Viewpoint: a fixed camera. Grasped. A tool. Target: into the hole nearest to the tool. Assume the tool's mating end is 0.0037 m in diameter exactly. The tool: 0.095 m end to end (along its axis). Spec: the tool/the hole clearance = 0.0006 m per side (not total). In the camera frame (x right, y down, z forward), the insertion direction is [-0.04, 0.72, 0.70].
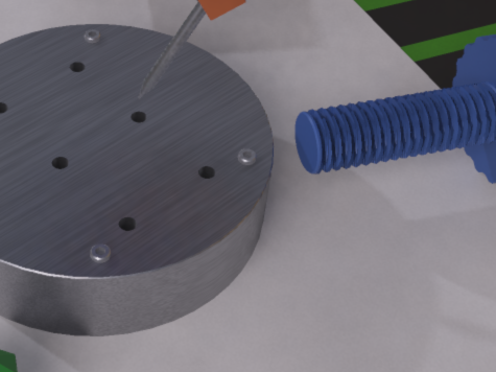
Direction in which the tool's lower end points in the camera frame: [-0.54, 0.74, 0.40]
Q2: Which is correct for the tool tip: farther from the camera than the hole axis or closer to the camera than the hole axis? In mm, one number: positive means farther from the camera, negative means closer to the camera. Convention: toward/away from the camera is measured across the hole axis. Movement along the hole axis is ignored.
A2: -3.9
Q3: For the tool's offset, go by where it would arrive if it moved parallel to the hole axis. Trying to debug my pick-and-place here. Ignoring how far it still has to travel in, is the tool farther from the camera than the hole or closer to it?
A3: Closer
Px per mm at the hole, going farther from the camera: 2.3
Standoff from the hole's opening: 11.5 mm
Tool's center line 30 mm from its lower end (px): (195, 17)
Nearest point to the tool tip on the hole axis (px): (139, 88)
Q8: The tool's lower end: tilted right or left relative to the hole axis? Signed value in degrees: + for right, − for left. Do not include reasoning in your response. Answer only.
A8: -30
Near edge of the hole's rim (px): (138, 122)
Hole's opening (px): (138, 117)
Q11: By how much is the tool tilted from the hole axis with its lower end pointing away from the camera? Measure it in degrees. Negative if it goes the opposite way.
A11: -16
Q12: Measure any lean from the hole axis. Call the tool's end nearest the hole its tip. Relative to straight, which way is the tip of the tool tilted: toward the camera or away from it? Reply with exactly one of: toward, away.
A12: toward
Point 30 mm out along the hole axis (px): (140, 40)
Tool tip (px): (138, 97)
